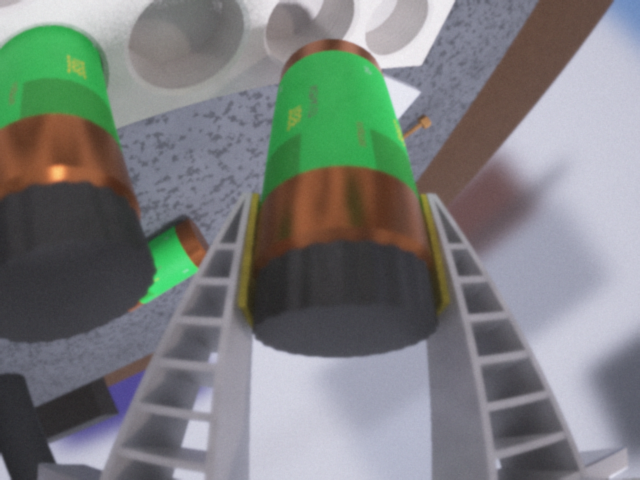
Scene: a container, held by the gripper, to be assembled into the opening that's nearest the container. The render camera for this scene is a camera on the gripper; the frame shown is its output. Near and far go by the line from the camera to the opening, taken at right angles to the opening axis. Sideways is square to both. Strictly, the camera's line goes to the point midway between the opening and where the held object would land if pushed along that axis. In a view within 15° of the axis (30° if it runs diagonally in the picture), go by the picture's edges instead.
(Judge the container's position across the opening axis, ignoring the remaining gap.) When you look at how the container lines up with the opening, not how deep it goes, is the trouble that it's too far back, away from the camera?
Yes
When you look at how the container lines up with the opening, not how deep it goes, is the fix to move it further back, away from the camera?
No
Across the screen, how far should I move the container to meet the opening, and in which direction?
13 mm to the right
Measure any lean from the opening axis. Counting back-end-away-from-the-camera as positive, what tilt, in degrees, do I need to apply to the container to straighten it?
29.9 degrees
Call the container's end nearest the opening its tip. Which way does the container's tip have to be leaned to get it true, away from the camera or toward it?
Toward
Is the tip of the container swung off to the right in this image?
Yes.
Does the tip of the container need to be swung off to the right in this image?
No.
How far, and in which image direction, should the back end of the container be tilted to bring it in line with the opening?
16.8° to the right
